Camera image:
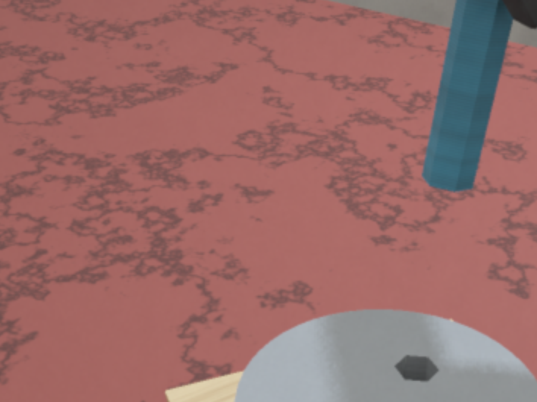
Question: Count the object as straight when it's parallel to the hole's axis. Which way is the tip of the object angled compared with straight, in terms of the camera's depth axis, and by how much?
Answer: Toward the camera, 9°
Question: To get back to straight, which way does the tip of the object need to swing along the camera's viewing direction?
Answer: Away from the camera
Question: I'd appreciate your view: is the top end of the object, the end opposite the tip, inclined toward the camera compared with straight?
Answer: No
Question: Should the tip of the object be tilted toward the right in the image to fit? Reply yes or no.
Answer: yes
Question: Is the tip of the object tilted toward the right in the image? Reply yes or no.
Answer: no
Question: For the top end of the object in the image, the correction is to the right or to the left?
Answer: left
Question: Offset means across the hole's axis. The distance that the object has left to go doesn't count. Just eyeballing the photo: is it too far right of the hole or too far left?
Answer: It's too far right.
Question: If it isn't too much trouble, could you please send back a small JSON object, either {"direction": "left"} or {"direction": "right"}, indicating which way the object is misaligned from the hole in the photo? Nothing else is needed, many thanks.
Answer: {"direction": "right"}
